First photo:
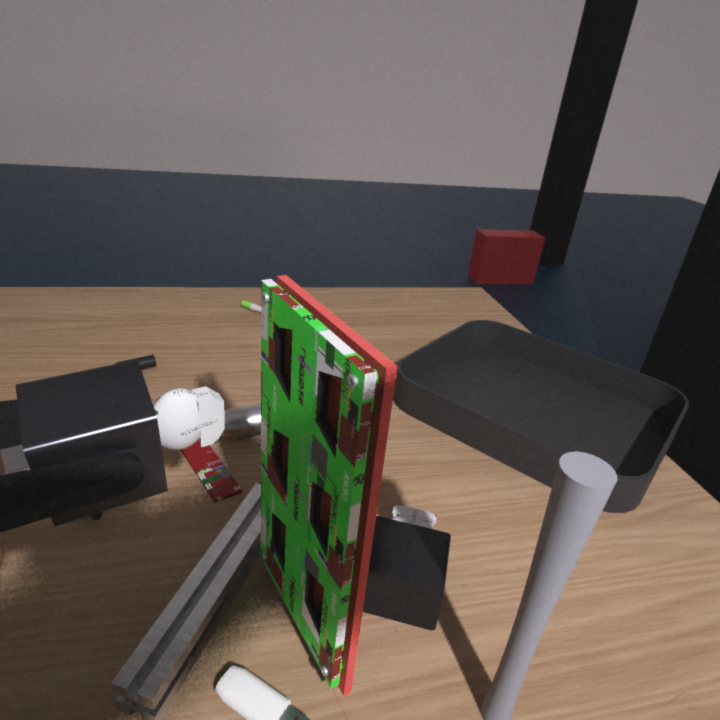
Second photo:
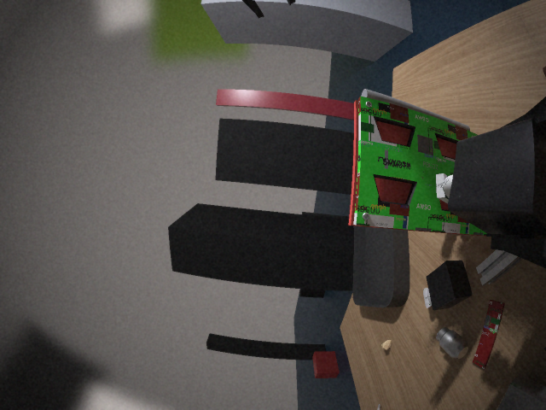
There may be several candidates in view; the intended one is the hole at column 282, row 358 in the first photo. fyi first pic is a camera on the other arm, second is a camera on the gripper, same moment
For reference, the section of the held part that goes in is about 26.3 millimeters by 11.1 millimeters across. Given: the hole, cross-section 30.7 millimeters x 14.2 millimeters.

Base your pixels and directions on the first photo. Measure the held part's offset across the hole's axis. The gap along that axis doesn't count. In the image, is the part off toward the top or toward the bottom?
Bottom

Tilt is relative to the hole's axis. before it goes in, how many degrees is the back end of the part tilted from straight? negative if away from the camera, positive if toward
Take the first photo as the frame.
-3.3°

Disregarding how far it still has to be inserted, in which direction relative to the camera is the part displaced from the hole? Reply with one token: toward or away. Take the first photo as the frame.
away

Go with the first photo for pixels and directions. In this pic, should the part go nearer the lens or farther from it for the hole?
Nearer

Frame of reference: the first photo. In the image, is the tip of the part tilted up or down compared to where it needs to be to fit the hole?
up
